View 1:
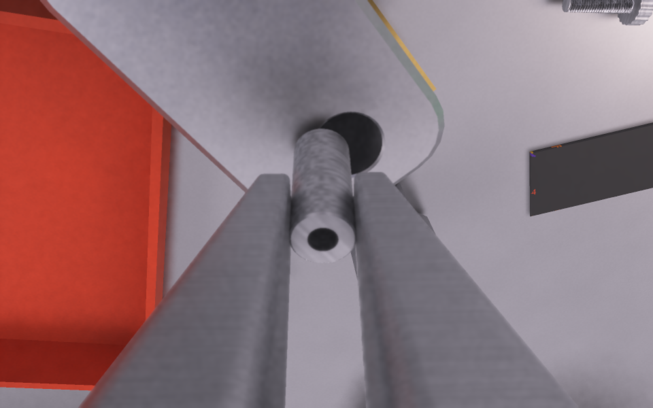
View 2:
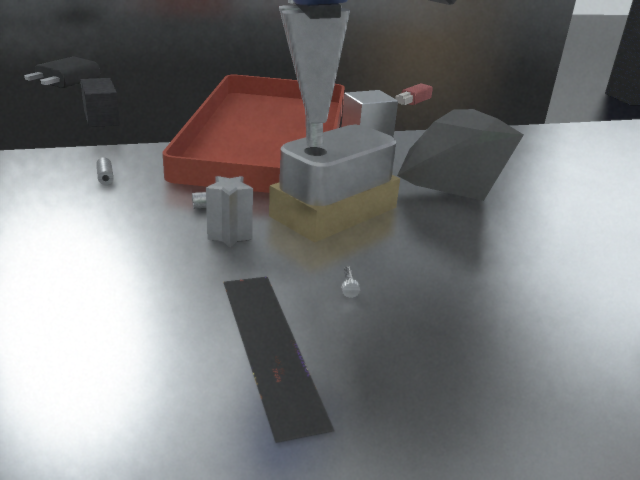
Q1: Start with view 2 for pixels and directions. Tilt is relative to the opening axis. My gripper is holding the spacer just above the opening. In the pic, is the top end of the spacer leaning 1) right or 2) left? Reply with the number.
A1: 2
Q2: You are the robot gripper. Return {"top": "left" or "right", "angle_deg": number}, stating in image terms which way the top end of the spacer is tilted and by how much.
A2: {"top": "left", "angle_deg": 5}
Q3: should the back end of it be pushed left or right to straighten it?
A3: right
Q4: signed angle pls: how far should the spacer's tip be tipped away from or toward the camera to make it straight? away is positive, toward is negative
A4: +5°
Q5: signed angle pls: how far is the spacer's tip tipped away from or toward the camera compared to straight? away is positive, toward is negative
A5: -5°
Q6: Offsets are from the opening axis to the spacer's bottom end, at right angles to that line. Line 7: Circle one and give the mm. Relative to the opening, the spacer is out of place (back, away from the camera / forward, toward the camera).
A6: Back, away from the camera, 5.4 mm
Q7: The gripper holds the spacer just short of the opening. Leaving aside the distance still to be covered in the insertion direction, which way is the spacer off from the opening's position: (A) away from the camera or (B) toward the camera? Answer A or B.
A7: A
